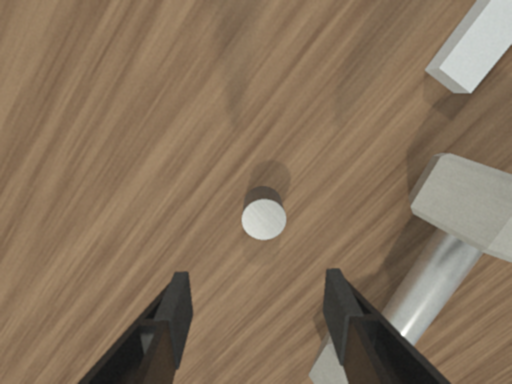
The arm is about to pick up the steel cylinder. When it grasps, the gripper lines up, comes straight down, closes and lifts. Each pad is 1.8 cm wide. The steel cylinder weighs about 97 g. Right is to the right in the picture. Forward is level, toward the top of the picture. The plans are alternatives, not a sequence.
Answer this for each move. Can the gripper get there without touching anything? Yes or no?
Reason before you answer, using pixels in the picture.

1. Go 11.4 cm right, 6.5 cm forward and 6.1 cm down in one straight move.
Path of the gripper's tip: (257, 291) to (476, 105)
Height above the table: 8.3 cm to 2.2 cm
After 8.8 cm, a finger hits the dumbbell at (466, 184).
Answer: No

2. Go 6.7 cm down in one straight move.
Path of the gripper's tip: (257, 291) to (255, 216)
Height above the table: 8.3 cm to 1.6 cm
Nothing is in the way.
Answer: Yes

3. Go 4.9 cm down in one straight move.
Path of the gripper's tip: (257, 291) to (256, 230)
Height above the table: 8.3 cm to 3.4 cm
Nothing is in the way.
Answer: Yes
